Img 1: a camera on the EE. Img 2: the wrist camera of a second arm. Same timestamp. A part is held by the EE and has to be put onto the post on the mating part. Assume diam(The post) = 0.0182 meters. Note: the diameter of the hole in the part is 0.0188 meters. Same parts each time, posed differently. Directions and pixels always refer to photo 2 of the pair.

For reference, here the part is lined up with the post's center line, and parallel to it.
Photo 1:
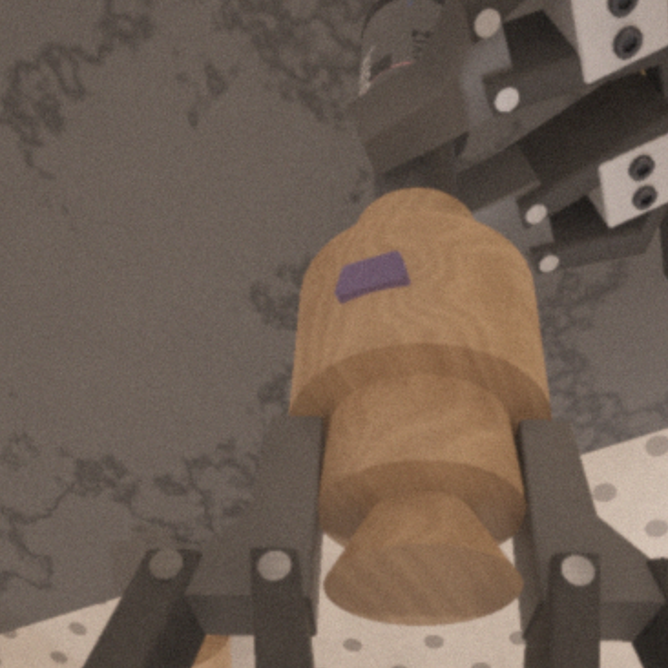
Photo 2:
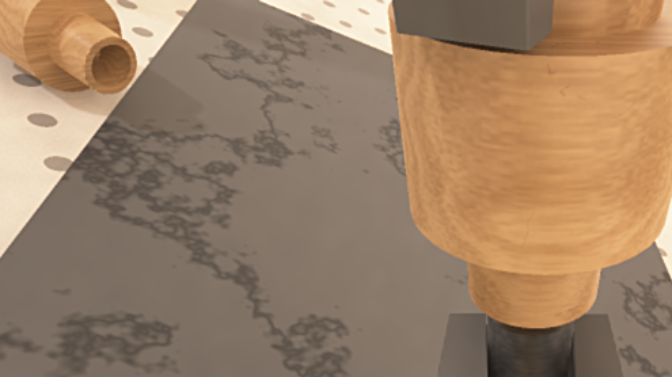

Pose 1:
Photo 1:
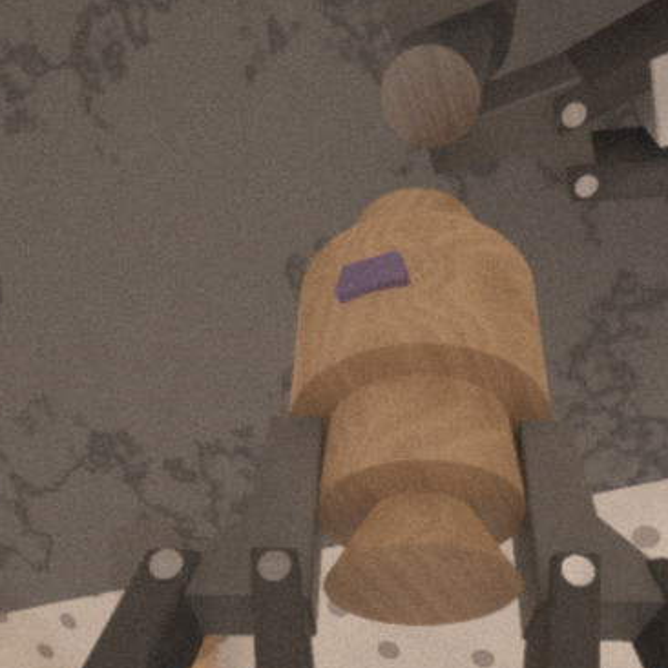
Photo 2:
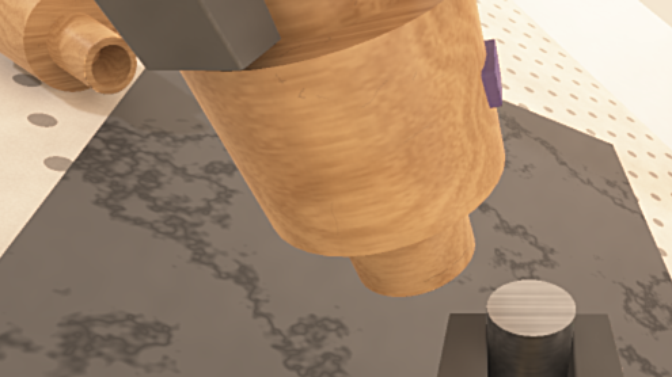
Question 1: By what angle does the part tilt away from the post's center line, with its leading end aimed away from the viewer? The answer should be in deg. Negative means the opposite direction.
6

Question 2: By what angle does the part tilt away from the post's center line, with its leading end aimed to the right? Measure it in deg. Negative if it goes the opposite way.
11
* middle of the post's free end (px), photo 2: (531, 306)
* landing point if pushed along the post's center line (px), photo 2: (418, 277)

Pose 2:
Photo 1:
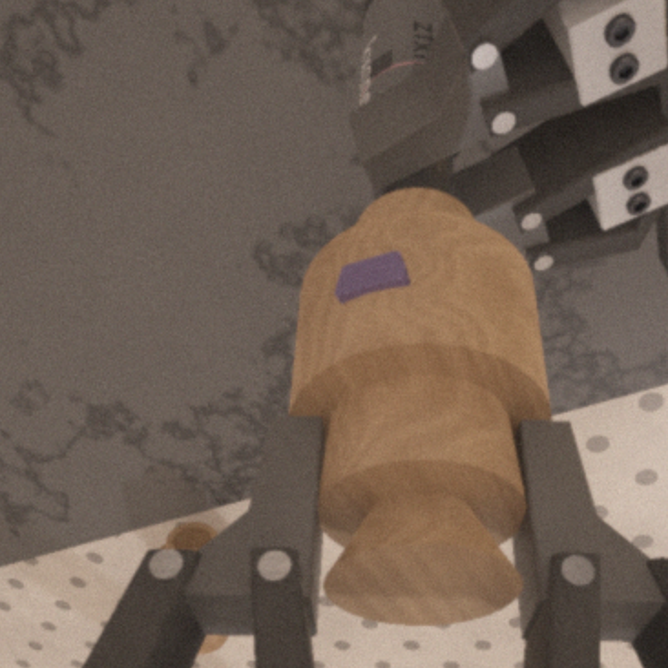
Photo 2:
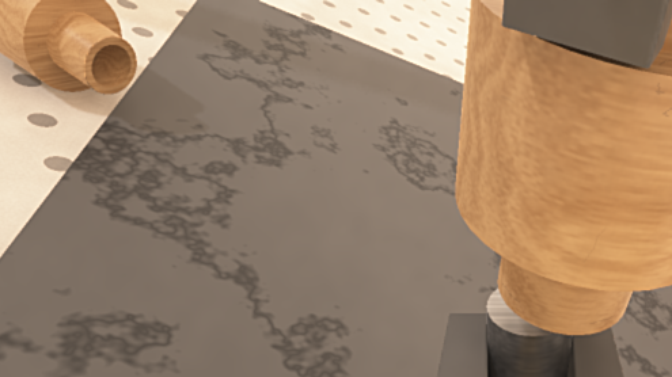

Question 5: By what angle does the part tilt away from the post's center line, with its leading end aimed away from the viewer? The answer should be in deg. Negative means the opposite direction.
3

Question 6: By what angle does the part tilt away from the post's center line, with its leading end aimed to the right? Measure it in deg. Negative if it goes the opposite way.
-7
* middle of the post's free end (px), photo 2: (531, 306)
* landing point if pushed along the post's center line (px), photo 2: (559, 314)

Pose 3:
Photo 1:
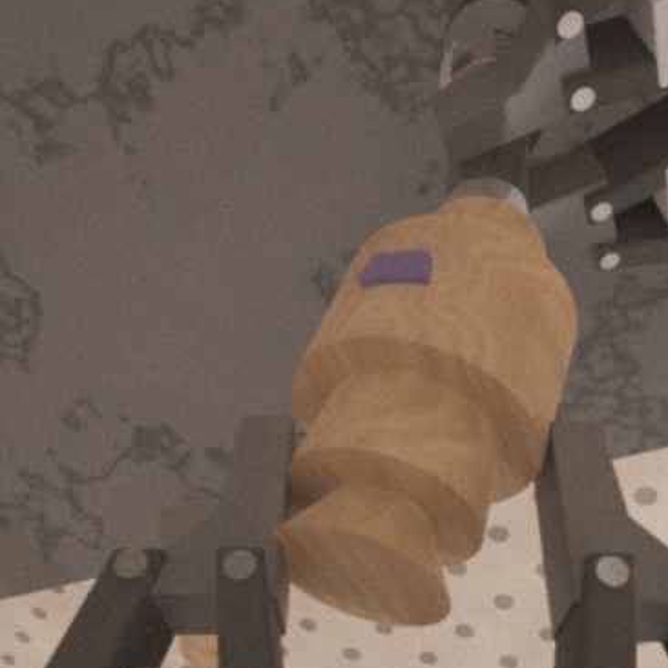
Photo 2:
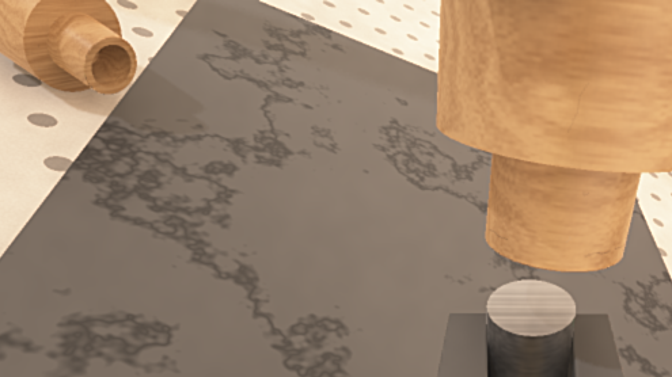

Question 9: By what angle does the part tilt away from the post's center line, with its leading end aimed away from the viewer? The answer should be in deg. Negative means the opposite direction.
-12

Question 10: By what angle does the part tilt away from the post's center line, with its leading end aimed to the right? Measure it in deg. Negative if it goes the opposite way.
-4
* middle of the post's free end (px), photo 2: (531, 306)
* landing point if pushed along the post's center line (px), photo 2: (548, 310)
